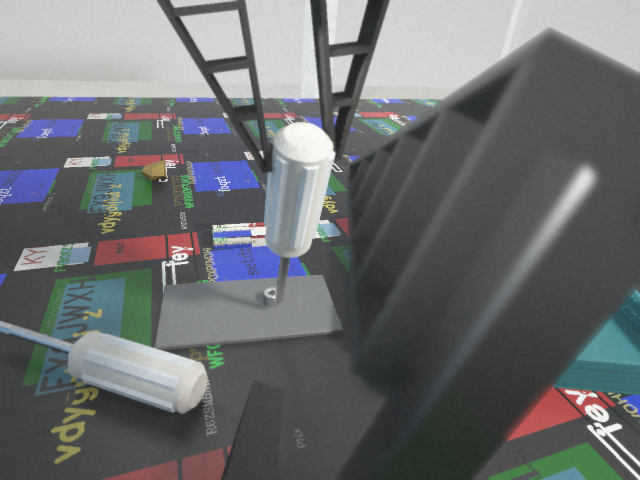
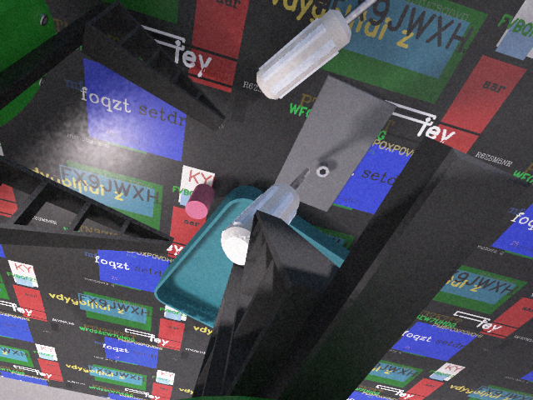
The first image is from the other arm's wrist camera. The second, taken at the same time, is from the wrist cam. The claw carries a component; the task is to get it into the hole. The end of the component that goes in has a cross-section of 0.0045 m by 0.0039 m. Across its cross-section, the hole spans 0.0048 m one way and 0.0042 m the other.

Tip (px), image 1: (278, 299)
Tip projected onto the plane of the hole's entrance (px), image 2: (306, 168)
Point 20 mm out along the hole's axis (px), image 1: (272, 260)

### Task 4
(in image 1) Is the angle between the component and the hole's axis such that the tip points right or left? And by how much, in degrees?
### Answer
Left, 4°

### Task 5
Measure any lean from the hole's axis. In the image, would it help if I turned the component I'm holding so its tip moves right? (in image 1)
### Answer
Yes

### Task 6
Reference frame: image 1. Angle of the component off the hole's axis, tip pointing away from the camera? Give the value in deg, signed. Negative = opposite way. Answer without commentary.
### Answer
20

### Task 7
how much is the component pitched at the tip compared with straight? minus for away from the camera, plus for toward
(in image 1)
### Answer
-20°
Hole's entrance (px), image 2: (322, 172)
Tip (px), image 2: (307, 170)
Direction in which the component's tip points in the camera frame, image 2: [0.40, -0.40, 0.82]
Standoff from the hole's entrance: 4 mm
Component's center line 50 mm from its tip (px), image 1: (288, 236)

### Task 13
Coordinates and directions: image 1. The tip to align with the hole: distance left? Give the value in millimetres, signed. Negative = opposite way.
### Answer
4

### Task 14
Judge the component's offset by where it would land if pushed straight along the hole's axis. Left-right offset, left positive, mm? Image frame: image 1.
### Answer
-4 mm
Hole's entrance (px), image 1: (272, 292)

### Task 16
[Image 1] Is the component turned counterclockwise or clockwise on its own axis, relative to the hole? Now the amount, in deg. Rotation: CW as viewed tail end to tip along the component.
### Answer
Can't tell exactly from this view: somewhere between 9° clockwise and 29° counterclockwise. I'd look again from closer, or from another side.
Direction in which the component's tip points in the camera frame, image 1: [-0.16, 0.63, 0.76]
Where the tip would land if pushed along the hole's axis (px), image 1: (278, 305)
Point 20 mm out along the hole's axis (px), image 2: (325, 186)
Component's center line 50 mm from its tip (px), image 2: (281, 200)

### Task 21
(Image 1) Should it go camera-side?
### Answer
No.

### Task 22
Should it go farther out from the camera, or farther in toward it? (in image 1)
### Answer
Farther out from the camera, 11 mm.

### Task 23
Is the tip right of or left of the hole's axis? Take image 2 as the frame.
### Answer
Left

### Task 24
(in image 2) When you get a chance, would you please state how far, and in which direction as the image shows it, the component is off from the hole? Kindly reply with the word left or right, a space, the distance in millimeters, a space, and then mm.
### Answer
left 10 mm

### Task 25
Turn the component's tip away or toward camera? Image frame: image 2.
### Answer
toward

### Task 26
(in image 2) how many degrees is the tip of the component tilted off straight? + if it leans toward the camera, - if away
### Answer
-11°
